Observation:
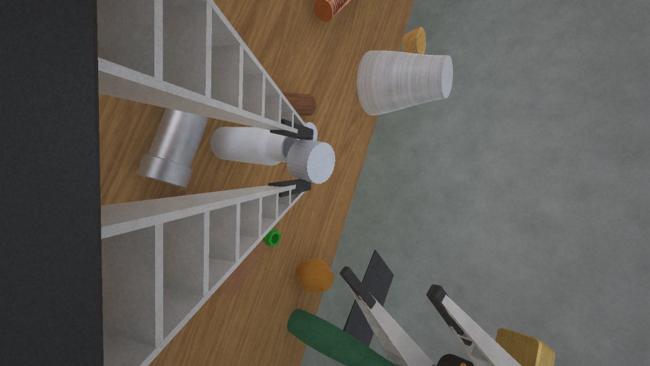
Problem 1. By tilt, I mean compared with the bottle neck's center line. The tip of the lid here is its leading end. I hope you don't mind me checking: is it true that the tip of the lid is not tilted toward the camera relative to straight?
Yes

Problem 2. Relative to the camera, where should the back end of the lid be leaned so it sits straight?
Away from the camera

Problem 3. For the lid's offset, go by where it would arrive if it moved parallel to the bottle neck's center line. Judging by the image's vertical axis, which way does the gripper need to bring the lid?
Up

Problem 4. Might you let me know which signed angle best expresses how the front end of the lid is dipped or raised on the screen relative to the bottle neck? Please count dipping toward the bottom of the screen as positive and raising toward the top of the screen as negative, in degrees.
-4.9°

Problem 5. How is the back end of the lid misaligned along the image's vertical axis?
Tilted down
